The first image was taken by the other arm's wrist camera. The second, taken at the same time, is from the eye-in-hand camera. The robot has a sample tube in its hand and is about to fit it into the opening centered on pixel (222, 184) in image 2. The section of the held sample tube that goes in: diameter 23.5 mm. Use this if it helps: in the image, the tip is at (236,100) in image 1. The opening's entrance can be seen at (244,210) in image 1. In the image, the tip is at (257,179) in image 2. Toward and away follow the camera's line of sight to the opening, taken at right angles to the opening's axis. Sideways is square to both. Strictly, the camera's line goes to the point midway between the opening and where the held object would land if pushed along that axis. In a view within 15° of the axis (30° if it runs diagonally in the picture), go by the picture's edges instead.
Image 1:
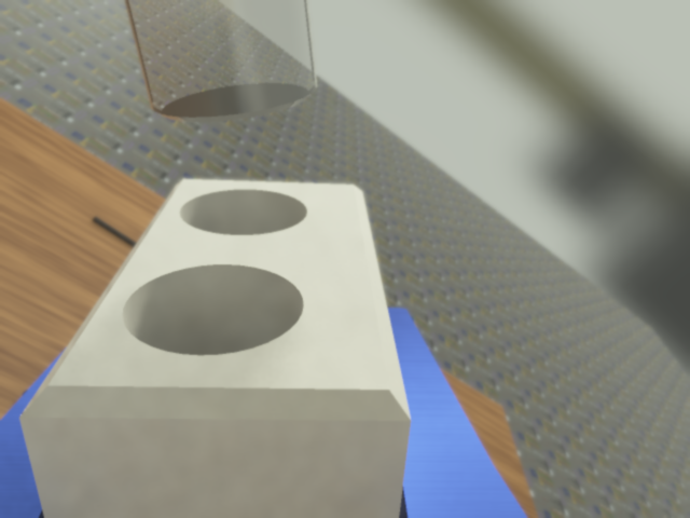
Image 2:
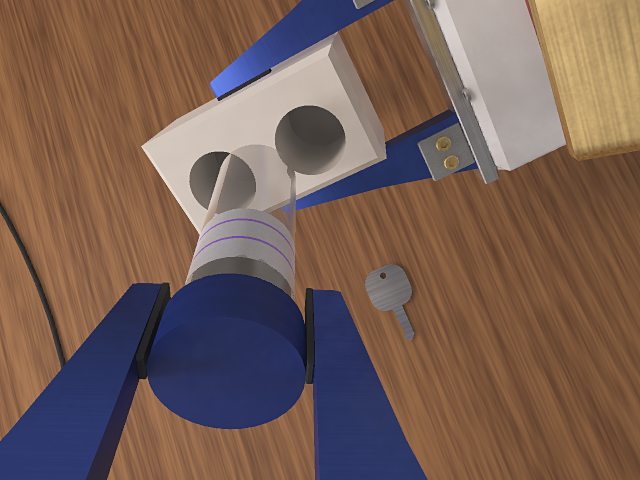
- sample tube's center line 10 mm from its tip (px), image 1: (223,26)
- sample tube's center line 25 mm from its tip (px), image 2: (251,219)
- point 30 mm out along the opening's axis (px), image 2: (199,217)
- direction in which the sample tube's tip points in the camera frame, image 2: [-0.03, -0.53, 0.85]
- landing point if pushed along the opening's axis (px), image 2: (271,154)
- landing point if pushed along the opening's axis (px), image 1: (241,258)
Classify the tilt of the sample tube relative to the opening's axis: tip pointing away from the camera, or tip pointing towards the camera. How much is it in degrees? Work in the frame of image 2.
1° towards
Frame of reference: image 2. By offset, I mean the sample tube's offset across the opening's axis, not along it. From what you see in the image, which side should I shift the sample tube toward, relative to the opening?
The left
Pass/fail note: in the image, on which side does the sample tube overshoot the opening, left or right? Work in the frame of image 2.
Right
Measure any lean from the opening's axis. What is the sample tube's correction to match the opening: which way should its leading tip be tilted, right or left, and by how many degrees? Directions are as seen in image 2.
Right, 8 degrees
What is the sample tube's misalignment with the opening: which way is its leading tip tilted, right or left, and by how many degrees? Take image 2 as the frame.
Left, 8 degrees
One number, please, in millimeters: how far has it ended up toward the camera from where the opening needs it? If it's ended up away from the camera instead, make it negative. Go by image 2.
+20 mm
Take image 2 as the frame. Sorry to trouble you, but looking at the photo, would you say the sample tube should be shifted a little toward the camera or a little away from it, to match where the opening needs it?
away
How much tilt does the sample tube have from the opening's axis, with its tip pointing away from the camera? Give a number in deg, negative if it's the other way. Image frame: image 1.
2
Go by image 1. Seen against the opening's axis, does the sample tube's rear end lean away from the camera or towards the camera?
towards
